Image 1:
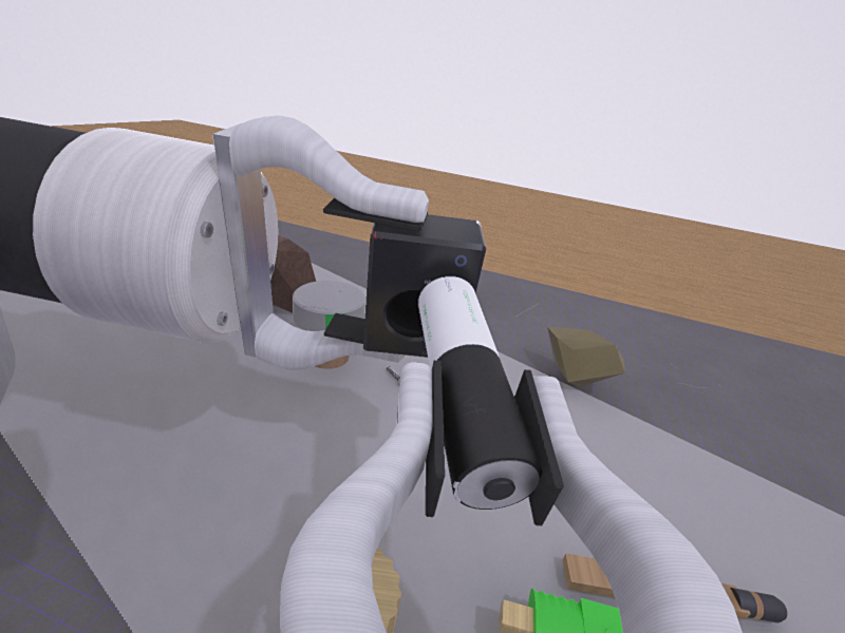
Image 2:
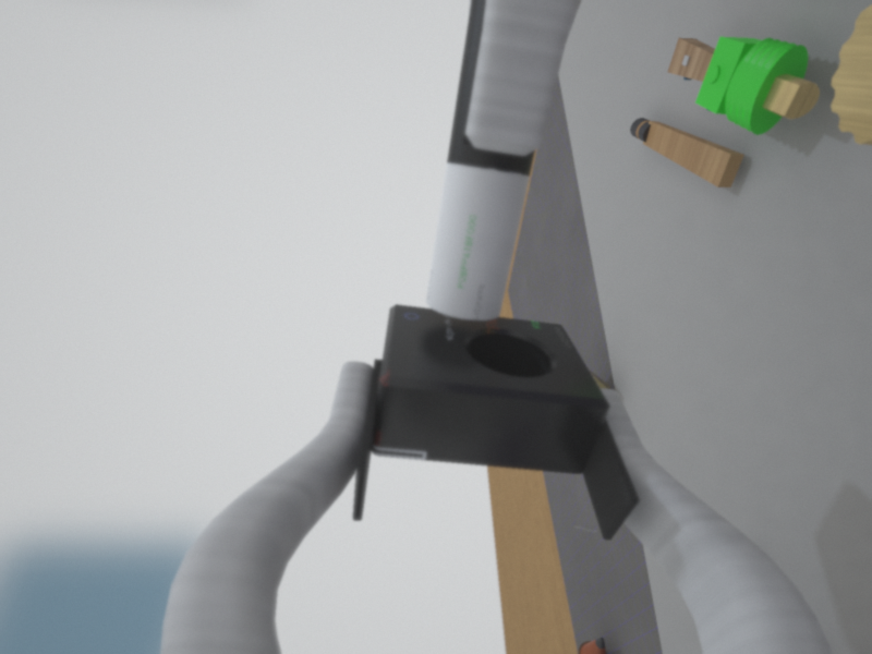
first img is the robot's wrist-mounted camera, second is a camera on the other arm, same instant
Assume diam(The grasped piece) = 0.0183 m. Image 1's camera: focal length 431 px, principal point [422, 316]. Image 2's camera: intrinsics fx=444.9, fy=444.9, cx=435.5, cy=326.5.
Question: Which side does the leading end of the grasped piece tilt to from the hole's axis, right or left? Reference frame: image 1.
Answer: Left

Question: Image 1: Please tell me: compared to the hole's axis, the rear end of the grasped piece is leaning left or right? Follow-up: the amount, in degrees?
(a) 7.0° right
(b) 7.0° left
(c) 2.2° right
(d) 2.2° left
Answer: a

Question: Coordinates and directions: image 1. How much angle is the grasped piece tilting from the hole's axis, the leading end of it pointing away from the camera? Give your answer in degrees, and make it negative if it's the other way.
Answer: -1.5

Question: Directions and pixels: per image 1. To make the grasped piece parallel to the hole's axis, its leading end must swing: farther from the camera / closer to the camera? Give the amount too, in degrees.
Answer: Farther, 1.5°

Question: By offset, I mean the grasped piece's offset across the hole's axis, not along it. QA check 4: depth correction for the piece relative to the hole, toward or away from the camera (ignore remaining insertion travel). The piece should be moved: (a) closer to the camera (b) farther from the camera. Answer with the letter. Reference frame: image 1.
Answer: b
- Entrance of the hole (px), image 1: [414, 316]
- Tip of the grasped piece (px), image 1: [446, 300]
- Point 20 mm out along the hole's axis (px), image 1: [412, 354]
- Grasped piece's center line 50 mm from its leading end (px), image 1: [481, 425]
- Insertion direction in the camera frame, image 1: [0.01, -0.58, 0.81]
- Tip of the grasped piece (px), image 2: [462, 307]
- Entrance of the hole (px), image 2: [510, 350]
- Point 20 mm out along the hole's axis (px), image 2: [531, 270]
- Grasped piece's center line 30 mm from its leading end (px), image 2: [486, 179]
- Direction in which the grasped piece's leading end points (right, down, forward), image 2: [-0.15, 0.93, 0.34]
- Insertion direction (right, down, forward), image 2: [-0.15, 0.88, 0.46]
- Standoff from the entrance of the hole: 5.2 mm
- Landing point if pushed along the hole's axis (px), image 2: [459, 326]
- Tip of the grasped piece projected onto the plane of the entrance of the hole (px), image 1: [446, 291]
